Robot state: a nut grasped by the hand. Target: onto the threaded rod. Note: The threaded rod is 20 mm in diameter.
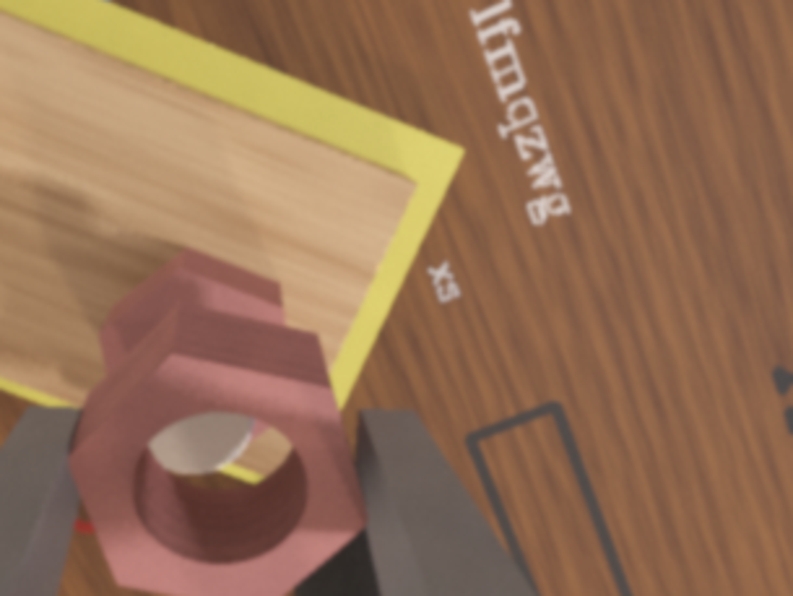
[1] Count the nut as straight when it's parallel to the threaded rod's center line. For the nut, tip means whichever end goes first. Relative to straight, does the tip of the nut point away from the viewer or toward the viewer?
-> toward
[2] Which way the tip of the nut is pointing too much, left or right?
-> It points too much to the left.
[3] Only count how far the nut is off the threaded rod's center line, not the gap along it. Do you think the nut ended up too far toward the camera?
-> Yes
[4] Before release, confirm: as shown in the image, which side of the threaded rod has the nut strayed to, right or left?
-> Right
